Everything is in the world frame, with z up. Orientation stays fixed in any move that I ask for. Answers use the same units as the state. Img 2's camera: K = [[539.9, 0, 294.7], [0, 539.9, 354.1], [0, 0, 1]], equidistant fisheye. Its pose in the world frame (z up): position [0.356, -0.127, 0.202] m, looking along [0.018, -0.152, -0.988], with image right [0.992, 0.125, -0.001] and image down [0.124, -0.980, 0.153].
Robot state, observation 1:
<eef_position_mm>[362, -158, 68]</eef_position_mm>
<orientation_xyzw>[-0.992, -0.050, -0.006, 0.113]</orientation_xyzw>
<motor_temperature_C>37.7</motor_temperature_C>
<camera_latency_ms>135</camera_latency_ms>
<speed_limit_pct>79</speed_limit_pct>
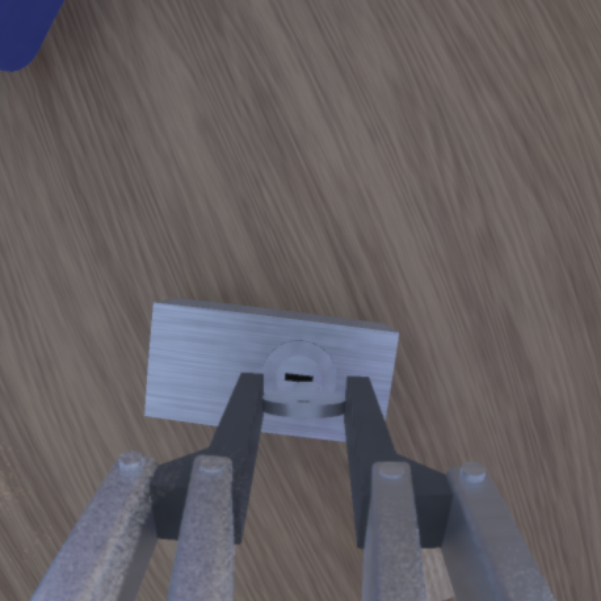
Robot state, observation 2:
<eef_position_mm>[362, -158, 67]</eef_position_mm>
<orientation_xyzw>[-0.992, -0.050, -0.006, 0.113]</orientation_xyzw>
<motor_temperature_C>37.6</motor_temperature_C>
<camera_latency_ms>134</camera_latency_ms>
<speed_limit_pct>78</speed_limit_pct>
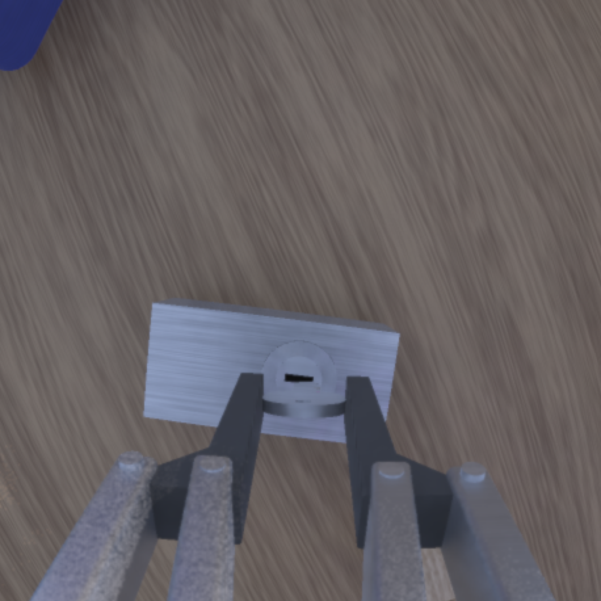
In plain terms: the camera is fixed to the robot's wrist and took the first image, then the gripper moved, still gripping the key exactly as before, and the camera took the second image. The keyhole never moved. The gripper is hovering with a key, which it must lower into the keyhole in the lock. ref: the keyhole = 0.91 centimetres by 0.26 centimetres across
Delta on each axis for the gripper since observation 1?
[0, 0, -1]
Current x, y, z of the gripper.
[362, -158, 67]
